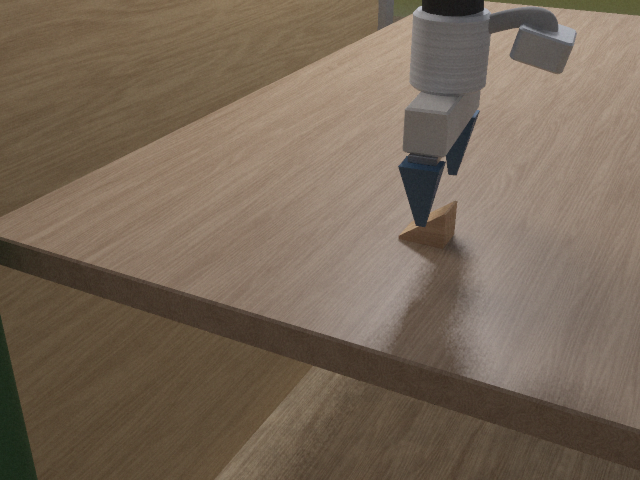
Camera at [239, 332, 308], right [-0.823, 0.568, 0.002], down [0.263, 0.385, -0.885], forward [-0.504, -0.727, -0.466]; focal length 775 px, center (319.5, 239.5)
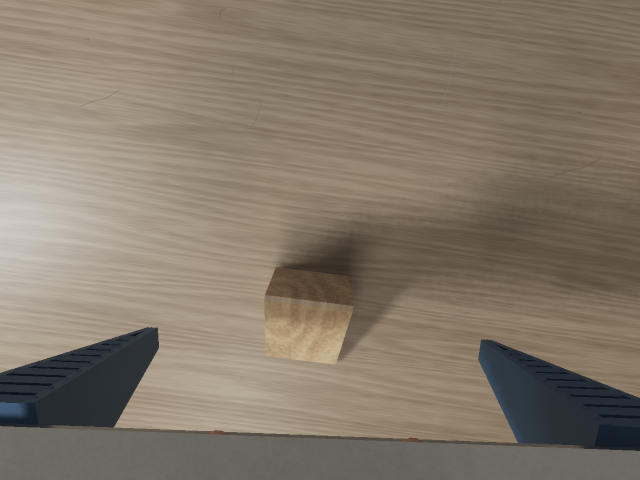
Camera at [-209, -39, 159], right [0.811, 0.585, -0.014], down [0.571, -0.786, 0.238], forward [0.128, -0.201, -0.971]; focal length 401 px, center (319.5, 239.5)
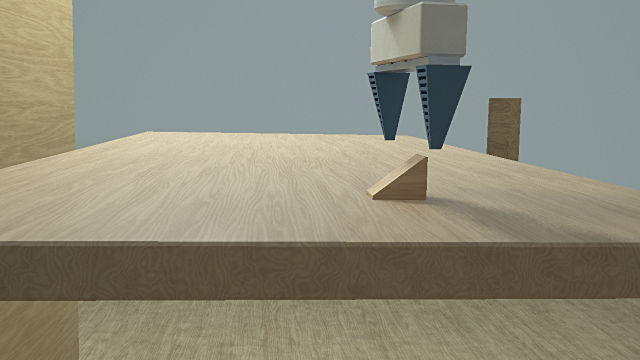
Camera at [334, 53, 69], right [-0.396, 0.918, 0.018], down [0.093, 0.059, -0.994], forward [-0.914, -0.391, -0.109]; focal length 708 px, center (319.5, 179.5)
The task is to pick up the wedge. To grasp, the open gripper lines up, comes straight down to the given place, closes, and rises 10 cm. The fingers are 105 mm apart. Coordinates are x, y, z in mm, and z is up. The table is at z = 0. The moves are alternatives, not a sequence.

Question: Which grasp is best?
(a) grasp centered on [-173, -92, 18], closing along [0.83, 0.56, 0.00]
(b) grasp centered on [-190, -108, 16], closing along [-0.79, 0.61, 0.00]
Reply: (a)
